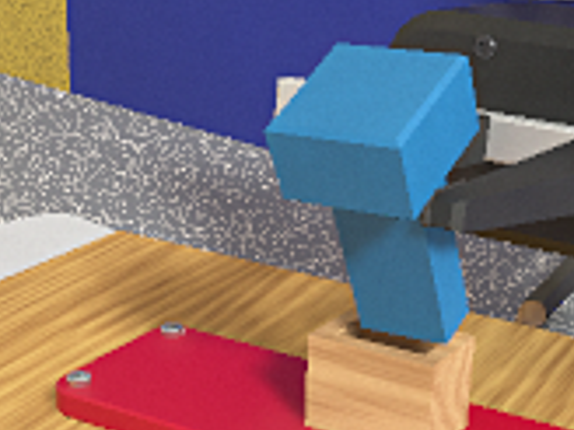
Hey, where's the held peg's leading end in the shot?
[414, 319]
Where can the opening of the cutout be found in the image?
[391, 335]
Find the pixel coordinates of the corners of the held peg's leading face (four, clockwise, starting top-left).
[384, 295], [468, 311], [447, 345], [361, 327]
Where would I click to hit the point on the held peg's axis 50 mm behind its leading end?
[365, 92]
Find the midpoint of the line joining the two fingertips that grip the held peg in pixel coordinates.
[371, 199]
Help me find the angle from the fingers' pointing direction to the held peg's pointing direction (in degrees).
119°
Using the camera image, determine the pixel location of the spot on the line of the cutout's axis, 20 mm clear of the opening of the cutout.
[398, 234]
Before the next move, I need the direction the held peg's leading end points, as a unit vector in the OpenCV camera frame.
[0.24, 0.66, 0.72]
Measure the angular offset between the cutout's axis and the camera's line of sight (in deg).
68°
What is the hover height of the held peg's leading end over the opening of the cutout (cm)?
0.42 cm
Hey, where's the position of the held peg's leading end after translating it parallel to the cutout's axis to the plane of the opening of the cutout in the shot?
[413, 340]
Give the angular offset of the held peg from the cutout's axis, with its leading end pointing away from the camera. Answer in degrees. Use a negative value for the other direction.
20
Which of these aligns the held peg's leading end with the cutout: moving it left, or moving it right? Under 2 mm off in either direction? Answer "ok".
Left
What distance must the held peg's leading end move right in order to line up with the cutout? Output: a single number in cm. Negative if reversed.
-0.41
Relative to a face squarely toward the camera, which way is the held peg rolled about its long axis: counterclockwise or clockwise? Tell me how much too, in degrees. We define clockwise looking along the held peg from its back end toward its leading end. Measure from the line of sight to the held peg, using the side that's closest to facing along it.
Clockwise, 34°
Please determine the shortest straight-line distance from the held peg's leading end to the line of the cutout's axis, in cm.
0.45 cm
